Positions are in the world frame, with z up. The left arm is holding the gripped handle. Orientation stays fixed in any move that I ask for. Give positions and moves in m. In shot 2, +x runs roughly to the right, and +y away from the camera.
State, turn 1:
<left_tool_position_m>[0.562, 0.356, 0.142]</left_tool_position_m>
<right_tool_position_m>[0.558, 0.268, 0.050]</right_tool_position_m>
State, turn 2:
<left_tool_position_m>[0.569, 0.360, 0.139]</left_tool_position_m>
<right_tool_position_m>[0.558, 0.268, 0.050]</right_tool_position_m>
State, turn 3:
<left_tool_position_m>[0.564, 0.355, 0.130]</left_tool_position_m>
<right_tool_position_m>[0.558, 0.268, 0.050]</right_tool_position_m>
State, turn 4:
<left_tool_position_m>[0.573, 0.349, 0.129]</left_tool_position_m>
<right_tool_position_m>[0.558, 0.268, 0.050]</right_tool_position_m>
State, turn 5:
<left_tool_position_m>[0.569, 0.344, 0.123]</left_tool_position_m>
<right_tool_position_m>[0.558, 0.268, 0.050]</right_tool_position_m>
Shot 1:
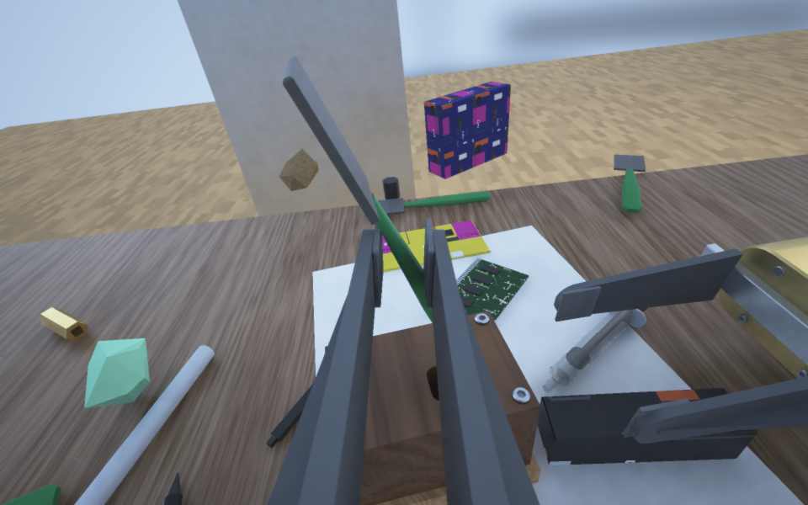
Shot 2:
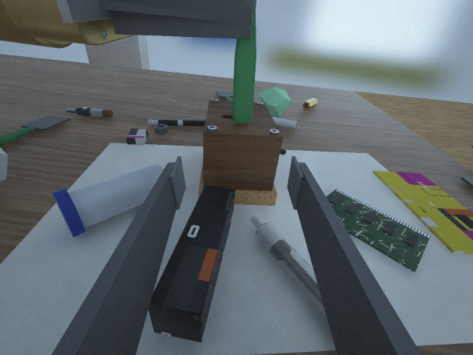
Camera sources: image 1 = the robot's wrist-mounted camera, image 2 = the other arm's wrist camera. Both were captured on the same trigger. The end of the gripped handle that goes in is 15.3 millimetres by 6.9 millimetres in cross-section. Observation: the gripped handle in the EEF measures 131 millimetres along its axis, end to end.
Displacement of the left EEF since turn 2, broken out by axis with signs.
[0.000, -0.016, -0.016]
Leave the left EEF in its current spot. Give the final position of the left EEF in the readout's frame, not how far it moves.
[0.569, 0.344, 0.123]
